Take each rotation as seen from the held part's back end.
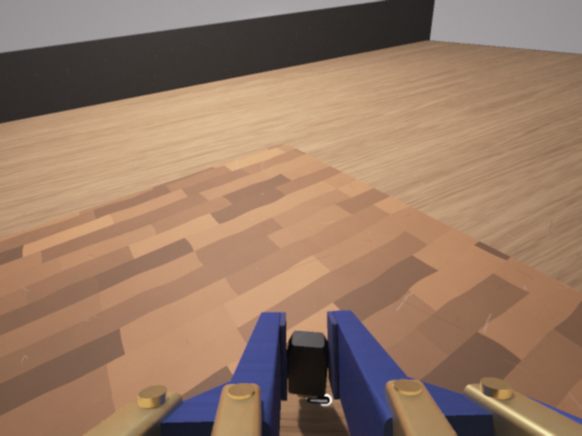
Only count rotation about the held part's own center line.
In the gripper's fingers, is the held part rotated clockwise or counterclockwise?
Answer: clockwise
